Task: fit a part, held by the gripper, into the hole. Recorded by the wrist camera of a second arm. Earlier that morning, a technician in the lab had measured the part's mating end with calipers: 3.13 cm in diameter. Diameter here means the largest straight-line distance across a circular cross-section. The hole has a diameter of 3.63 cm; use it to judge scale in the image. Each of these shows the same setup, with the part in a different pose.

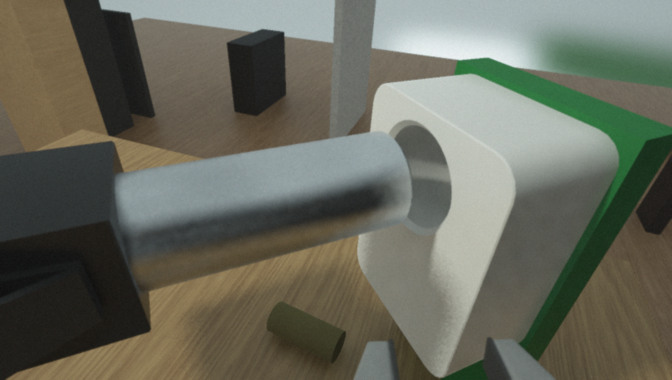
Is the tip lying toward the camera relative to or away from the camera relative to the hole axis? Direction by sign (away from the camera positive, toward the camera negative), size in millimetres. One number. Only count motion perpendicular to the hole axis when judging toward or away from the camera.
-1.7
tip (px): x=388, y=177
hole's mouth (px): x=412, y=178
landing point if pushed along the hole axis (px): x=413, y=172
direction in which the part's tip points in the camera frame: [0.91, -0.20, 0.35]
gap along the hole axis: 9.9 mm

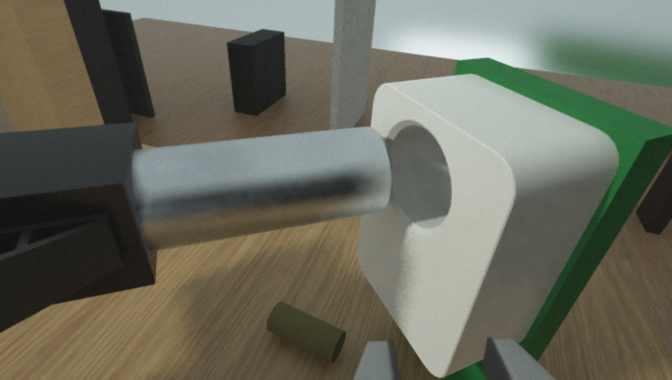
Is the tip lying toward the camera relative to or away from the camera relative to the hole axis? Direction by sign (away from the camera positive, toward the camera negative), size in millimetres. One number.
11.1
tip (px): x=375, y=169
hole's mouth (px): x=412, y=178
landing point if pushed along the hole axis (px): x=392, y=165
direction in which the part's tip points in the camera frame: [0.95, -0.14, 0.29]
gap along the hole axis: 7.2 mm

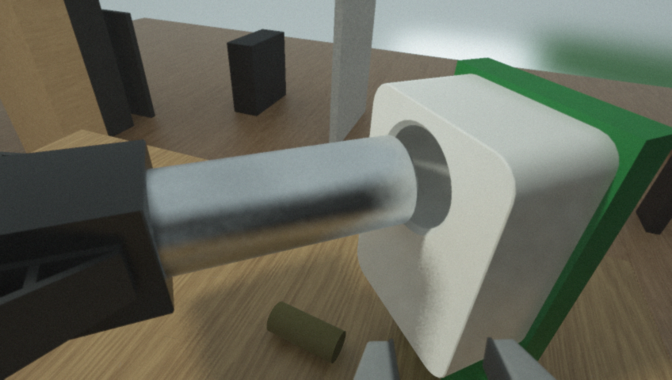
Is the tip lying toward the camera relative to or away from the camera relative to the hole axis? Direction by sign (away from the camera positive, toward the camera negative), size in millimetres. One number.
3.9
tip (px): x=396, y=179
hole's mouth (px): x=412, y=178
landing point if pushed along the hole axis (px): x=405, y=177
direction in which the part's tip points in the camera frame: [0.93, -0.17, 0.32]
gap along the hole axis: 3.9 mm

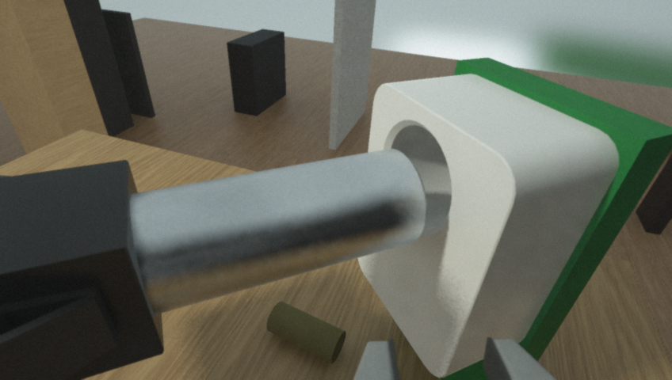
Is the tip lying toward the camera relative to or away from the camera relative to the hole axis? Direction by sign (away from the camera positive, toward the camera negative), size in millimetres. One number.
-3.3
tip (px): x=401, y=195
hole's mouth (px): x=412, y=178
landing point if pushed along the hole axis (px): x=420, y=190
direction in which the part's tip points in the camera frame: [0.92, -0.19, 0.35]
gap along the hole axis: 7.7 mm

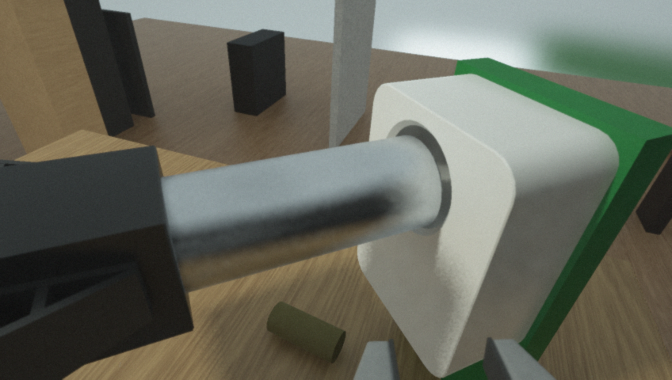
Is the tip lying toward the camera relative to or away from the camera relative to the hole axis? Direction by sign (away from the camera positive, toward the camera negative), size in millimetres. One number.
-2.0
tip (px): x=415, y=180
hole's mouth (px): x=412, y=178
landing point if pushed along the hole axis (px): x=416, y=180
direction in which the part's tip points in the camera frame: [0.91, -0.20, 0.35]
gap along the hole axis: 0.2 mm
